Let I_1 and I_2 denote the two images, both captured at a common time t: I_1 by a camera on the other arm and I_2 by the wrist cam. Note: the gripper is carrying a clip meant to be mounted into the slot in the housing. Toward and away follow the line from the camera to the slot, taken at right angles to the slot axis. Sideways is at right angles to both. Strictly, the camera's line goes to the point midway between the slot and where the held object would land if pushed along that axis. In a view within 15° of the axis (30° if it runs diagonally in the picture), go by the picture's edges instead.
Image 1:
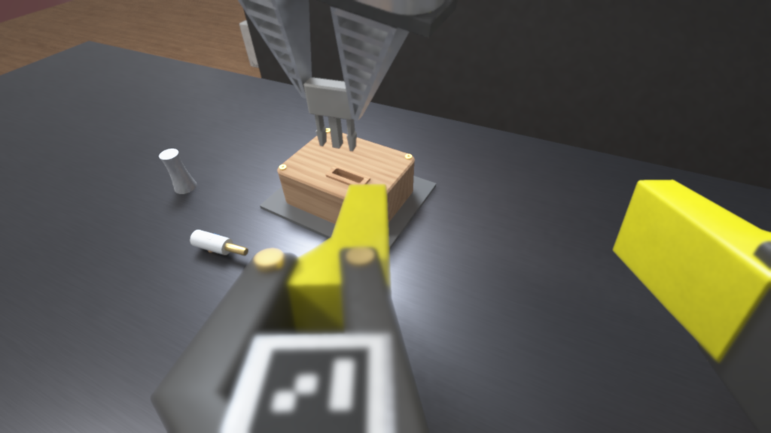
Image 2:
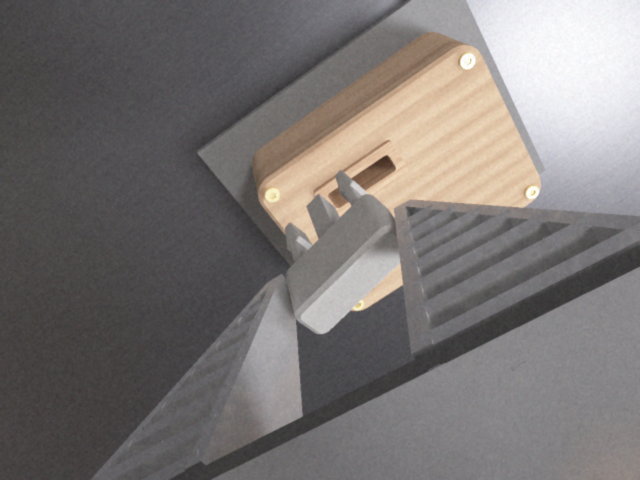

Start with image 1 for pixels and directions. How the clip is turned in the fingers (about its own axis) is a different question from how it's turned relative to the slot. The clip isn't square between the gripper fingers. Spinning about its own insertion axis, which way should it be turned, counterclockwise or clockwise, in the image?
clockwise
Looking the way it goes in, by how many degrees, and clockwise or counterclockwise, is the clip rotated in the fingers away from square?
It's rotated 12° counterclockwise away from square.
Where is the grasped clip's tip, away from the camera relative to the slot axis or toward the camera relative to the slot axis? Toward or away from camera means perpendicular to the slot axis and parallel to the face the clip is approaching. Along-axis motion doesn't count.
toward
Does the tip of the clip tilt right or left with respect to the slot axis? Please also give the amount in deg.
0 deg
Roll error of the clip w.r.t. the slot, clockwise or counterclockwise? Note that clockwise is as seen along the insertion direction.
counterclockwise
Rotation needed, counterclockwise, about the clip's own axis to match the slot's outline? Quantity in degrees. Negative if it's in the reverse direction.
-13
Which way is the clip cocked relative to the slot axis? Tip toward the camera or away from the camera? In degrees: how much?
0 deg
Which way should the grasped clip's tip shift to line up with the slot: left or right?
right
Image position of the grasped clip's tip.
(338, 146)
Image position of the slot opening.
(347, 175)
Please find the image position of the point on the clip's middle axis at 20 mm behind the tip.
(334, 116)
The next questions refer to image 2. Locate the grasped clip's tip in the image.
(320, 206)
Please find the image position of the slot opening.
(362, 182)
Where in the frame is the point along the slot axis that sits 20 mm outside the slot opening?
(377, 205)
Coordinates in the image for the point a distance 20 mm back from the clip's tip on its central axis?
(335, 240)
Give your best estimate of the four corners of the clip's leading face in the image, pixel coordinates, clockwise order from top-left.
(340, 169), (356, 183), (300, 240), (284, 227)
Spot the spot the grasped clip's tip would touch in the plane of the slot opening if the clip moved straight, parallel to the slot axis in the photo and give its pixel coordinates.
(297, 153)
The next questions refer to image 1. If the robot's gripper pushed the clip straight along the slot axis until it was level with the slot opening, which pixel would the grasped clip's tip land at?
(344, 198)
